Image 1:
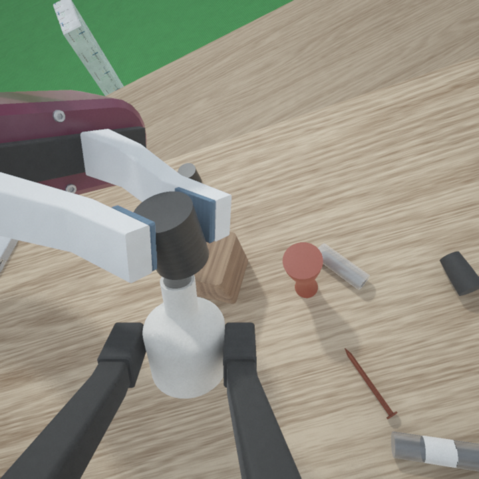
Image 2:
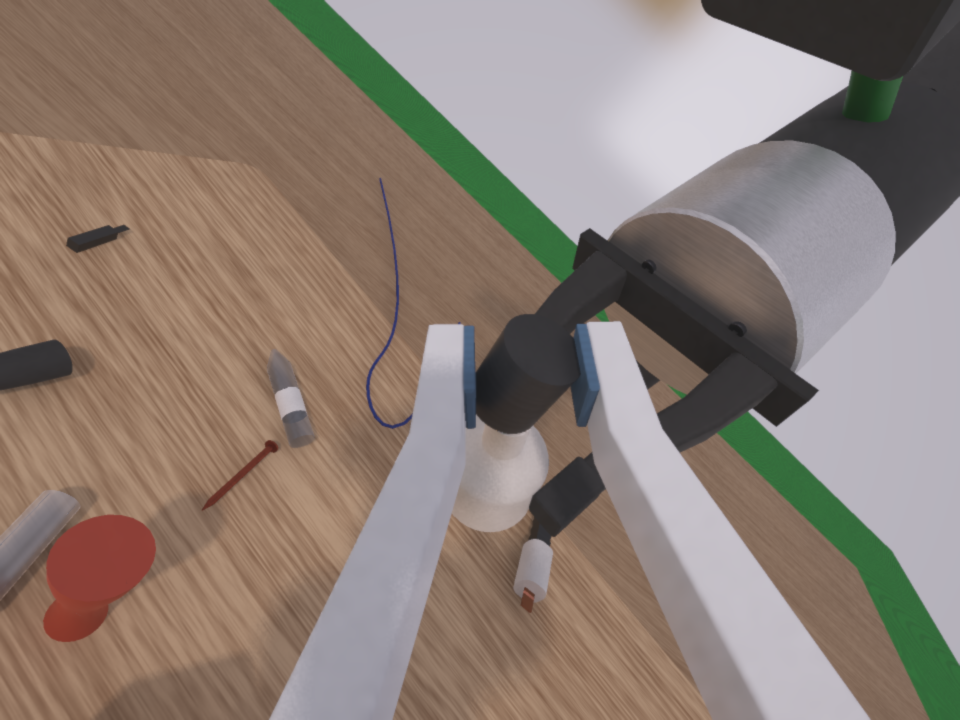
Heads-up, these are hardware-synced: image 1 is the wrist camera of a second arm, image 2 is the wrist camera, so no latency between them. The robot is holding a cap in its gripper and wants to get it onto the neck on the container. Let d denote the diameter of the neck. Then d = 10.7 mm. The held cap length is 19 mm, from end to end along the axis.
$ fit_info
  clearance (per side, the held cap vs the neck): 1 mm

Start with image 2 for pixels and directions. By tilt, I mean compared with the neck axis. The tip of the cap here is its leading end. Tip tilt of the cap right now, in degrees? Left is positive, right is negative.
+14°

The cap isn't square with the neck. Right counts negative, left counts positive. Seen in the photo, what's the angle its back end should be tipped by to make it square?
14°

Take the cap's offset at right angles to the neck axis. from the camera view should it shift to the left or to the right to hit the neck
to the right

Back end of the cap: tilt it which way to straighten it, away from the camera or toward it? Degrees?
Toward the camera, 5°
